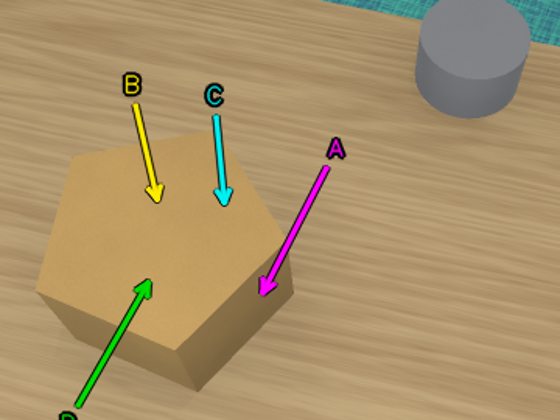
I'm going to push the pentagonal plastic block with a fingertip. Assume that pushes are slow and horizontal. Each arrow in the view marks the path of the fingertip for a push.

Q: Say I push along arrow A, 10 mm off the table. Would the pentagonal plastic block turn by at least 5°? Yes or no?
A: Yes
